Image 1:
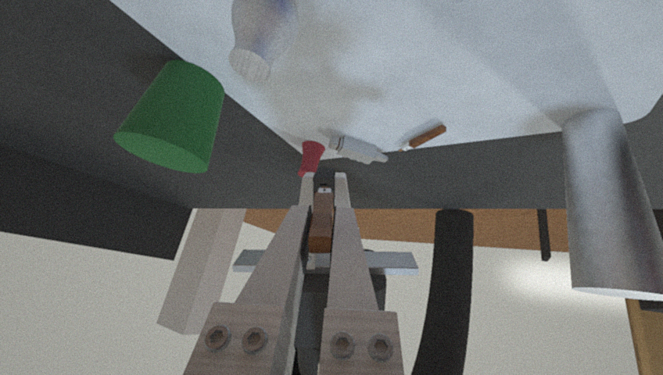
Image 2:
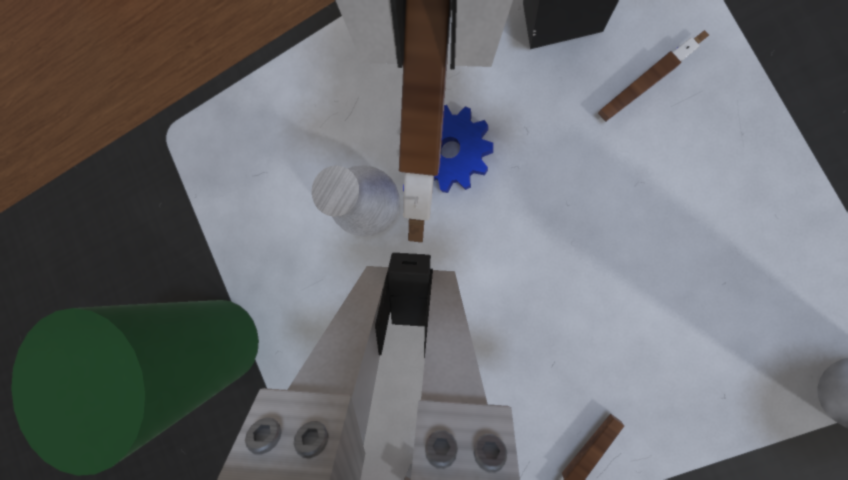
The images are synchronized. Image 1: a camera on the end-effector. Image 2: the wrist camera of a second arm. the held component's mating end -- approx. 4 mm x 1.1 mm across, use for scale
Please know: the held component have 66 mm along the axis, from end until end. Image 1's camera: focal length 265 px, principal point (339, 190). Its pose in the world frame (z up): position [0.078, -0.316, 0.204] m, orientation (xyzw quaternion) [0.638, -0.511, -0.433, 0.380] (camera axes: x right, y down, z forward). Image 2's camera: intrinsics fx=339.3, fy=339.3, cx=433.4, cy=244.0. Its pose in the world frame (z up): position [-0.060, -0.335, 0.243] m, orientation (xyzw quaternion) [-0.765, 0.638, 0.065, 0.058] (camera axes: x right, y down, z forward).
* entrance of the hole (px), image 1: (323, 184)
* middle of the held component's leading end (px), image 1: (325, 188)
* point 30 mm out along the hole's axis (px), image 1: (318, 204)
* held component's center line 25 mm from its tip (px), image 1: (323, 202)
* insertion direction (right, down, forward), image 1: [0.02, -0.33, 0.94]
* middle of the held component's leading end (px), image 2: (415, 240)
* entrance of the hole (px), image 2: (409, 262)
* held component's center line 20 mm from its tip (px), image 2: (419, 171)
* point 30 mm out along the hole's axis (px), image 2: (407, 164)
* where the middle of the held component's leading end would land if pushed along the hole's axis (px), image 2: (415, 261)
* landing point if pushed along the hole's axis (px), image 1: (326, 183)

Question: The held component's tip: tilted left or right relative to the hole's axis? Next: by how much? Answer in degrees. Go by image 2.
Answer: 3° left

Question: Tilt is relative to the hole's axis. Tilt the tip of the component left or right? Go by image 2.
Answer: Right

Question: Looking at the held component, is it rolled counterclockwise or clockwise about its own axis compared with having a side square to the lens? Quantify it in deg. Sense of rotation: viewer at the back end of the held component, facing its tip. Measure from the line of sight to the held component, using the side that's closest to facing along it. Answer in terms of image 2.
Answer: 5° clockwise

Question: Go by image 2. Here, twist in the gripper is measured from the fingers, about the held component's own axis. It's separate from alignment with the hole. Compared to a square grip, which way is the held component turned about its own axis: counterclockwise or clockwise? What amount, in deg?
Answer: 0°

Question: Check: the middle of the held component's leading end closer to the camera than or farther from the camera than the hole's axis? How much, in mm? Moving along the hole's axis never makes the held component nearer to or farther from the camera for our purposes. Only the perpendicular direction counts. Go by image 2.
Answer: 0.4 mm farther

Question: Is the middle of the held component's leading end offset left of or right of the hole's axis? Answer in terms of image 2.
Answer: right

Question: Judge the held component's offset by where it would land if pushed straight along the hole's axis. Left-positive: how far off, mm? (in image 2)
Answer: -1.7 mm

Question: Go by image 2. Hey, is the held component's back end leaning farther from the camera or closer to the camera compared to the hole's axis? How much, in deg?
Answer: 3° farther

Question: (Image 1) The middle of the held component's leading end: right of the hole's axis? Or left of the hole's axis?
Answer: right

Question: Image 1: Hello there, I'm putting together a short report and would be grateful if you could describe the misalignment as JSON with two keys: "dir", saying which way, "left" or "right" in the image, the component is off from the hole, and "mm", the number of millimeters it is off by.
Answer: {"dir": "right", "mm": 1.5}

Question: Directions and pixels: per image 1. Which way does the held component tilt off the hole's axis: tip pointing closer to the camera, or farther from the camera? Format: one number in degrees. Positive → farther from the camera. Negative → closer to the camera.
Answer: 4

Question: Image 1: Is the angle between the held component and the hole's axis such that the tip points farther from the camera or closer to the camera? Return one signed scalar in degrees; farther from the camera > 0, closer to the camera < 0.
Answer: 4

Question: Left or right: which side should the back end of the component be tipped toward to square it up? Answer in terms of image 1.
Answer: Left
